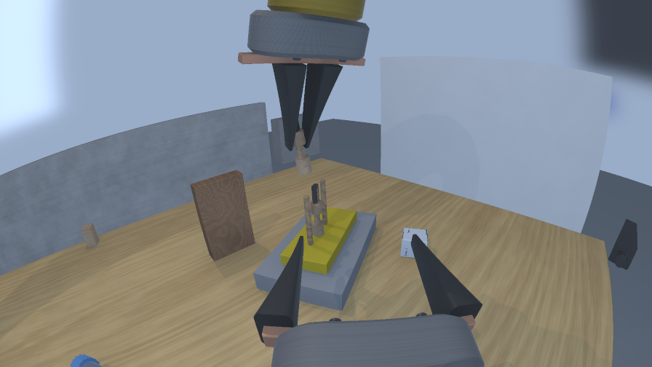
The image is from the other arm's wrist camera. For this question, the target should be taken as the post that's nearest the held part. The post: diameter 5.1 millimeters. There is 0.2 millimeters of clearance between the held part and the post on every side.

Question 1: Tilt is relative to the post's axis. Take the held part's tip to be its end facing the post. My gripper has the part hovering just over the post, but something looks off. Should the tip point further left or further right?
Further left.
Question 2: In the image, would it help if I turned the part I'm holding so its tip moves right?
No
